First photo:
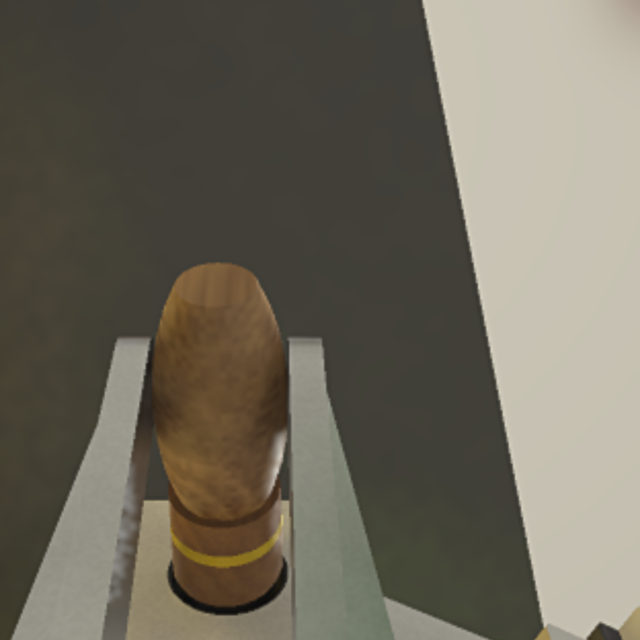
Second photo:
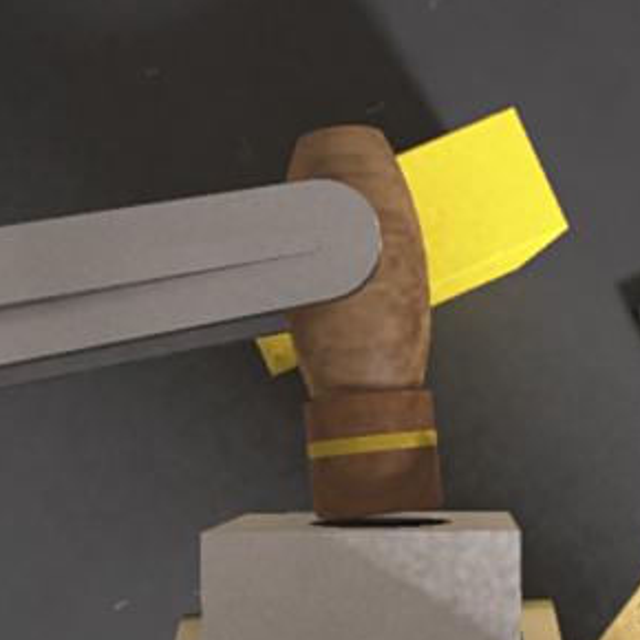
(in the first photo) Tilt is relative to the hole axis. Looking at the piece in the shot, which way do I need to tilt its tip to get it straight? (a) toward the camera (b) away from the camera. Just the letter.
a
